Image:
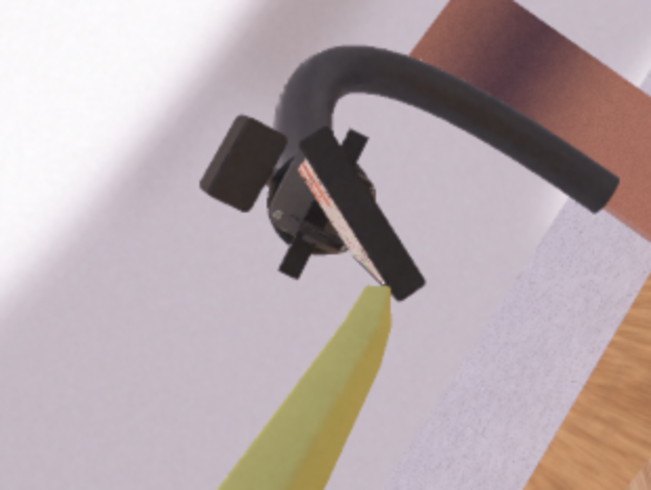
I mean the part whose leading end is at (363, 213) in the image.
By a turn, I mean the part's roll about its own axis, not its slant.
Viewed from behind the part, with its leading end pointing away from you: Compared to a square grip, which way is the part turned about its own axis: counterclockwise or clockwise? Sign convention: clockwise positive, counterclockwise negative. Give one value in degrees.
-31
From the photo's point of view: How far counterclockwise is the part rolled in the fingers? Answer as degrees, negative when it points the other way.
-31
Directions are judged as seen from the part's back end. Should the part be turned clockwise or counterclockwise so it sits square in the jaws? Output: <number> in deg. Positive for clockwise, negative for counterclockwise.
31
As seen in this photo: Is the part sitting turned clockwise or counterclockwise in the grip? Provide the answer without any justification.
Clockwise
